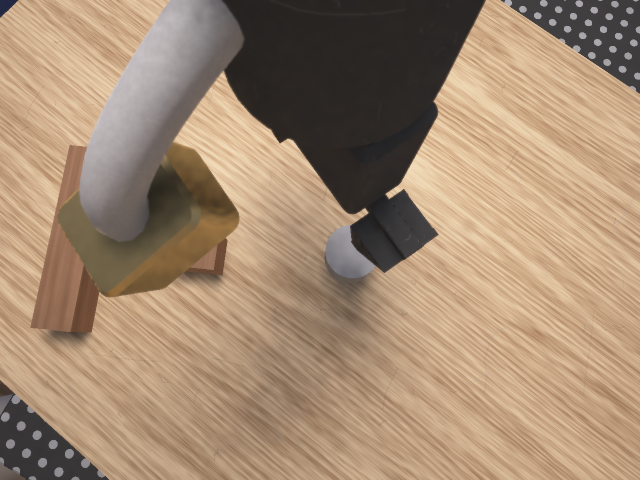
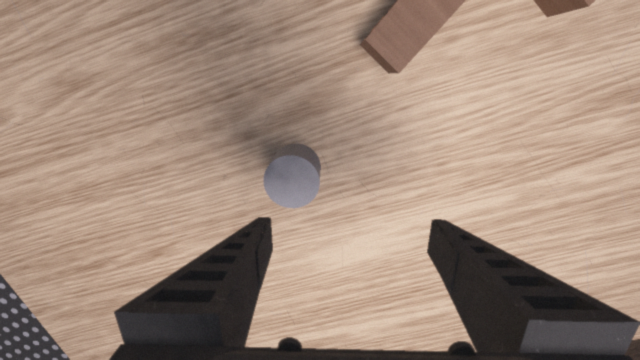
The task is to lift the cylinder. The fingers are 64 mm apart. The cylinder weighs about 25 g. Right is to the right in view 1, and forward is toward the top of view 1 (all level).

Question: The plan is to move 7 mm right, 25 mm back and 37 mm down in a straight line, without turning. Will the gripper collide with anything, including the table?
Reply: No
